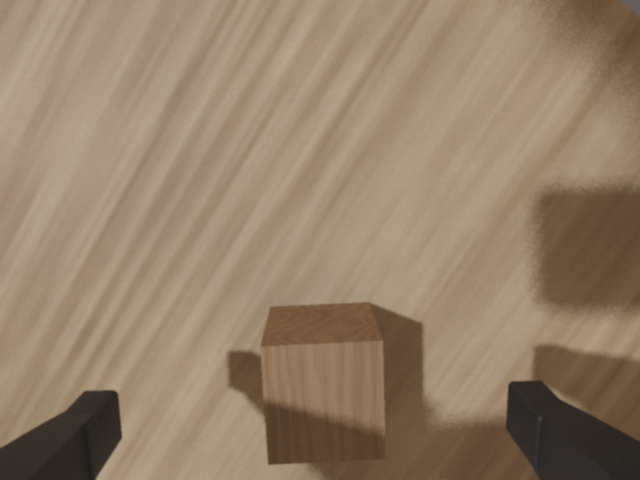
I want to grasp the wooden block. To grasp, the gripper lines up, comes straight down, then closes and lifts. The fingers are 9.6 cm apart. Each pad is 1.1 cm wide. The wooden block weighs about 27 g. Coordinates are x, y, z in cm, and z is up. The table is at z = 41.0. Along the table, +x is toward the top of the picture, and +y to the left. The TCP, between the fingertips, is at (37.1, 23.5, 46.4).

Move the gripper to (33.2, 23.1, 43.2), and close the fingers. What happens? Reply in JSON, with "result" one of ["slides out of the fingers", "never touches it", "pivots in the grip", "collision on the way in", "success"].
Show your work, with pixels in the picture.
Open fingertips: (177, 475) and (473, 468)
Their height above the table: 2.2 cm
Way in: clear.
Between the pads: nothing. They close 0.7 cm to the side of it.
Answer: {"result": "never touches it"}
